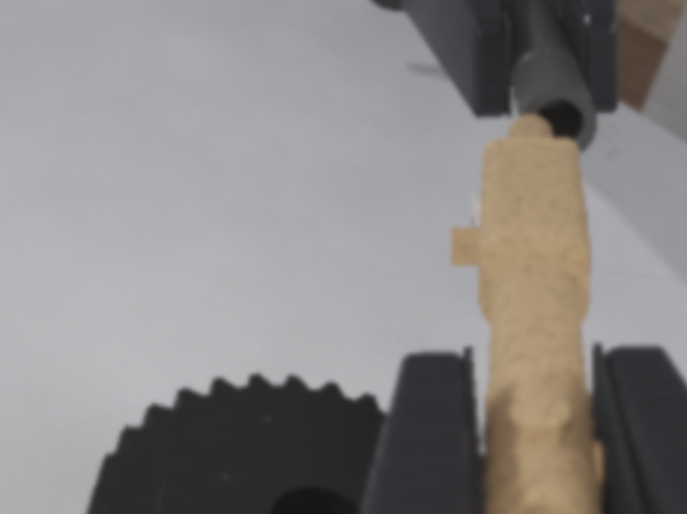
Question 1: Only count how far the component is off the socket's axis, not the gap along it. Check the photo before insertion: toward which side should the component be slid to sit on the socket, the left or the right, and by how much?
The right, 4.4 mm

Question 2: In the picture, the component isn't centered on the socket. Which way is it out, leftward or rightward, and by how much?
Leftward, 4.4 mm

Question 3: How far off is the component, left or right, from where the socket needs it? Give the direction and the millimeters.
4.4 mm left

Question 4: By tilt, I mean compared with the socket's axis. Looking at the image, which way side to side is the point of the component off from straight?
Right

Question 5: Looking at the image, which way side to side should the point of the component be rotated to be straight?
Left

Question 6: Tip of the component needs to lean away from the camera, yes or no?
No

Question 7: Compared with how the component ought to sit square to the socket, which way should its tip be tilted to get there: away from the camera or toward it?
Toward it

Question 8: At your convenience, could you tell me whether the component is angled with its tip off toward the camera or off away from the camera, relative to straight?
Away
